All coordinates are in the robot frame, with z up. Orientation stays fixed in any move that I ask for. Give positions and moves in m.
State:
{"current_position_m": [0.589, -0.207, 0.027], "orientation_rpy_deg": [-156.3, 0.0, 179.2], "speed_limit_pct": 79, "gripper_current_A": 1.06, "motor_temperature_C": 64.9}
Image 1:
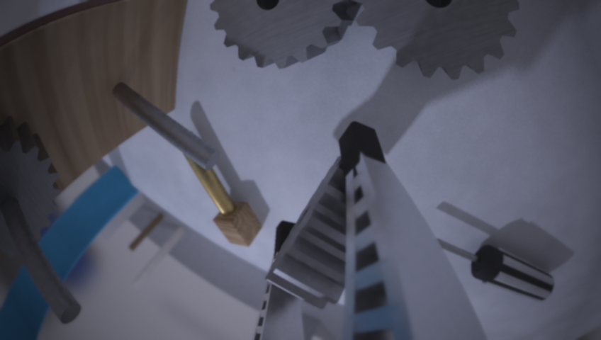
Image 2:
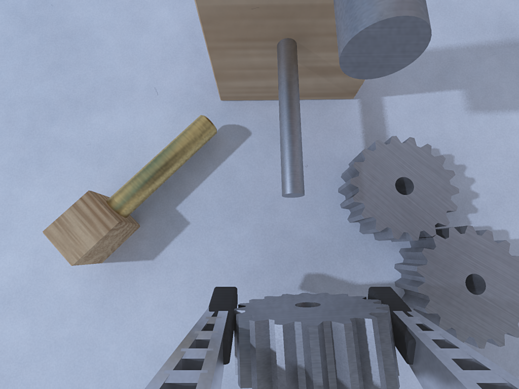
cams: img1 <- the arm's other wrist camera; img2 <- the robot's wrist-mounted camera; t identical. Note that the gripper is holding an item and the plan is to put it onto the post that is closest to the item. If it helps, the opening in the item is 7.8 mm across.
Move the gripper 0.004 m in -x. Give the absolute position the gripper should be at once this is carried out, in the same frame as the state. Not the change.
[0.585, -0.207, 0.027]

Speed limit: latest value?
79%
